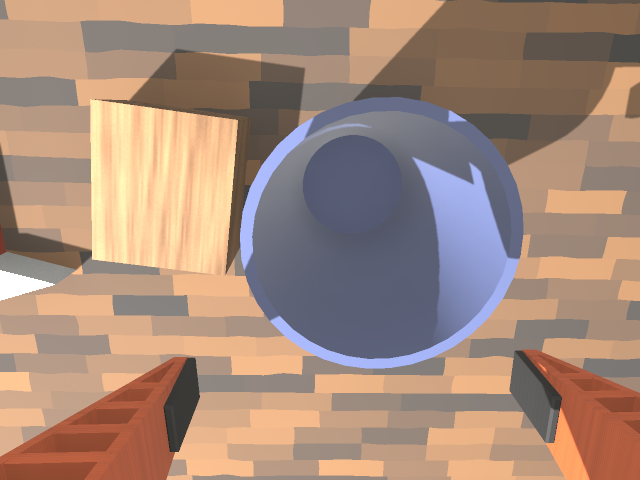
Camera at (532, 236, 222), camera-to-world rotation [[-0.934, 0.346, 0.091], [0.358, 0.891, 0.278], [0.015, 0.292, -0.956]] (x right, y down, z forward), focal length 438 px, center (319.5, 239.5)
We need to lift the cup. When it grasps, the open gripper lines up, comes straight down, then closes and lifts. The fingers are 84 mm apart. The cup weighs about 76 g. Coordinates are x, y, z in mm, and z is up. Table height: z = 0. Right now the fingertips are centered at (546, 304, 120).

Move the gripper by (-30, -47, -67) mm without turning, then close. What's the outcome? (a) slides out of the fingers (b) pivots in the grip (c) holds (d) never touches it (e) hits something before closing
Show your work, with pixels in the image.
Open fingertips: (259, 145) and (481, 142)
Their height above the table: 53 mm
Way in: clear.
The fingers overlap it by 49 mm from their tips.
Width at the pads: 73 mm
Once gripped, the pads press on it about 5° from head-on.
Weight: about 76 g
Center of mass: (362, 205), 25 mm horizontally from the middle of where it's gripped
The pads can hold that.
Answer: c
